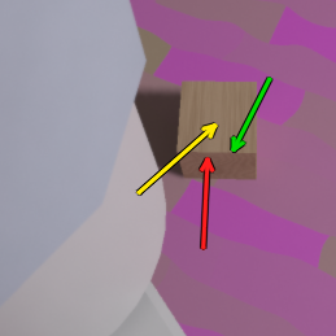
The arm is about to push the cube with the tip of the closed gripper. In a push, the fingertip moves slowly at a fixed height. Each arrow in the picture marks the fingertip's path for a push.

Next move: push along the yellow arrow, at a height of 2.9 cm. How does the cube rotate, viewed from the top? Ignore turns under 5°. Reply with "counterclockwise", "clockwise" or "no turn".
no turn
